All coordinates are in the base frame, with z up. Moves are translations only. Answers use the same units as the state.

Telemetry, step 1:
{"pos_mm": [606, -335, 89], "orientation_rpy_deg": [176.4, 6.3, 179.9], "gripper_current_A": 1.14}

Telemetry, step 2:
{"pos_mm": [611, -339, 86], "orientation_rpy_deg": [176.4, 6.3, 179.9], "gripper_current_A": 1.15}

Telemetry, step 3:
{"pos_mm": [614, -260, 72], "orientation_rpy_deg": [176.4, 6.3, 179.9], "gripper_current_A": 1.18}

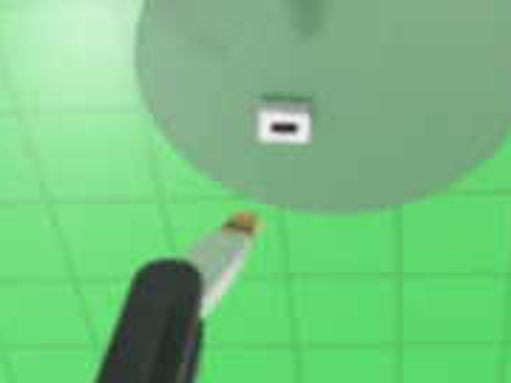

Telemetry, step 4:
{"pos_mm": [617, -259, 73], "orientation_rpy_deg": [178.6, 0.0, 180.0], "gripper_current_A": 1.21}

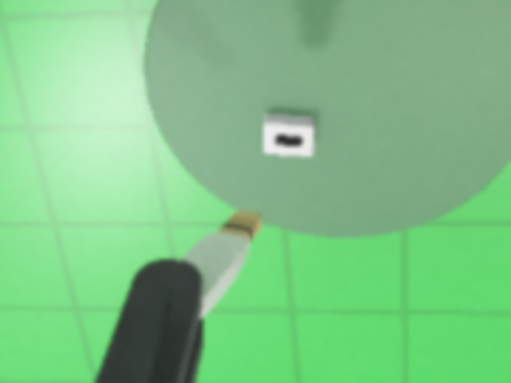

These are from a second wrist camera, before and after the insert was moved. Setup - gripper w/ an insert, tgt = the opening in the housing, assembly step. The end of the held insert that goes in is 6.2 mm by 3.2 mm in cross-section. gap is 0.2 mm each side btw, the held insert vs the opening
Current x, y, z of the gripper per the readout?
[617, -259, 73]
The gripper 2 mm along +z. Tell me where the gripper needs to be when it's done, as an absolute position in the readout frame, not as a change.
[617, -259, 75]
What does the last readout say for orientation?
[178.6, 0.0, 180.0]
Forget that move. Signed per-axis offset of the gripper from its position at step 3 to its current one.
[3, 1, 1]
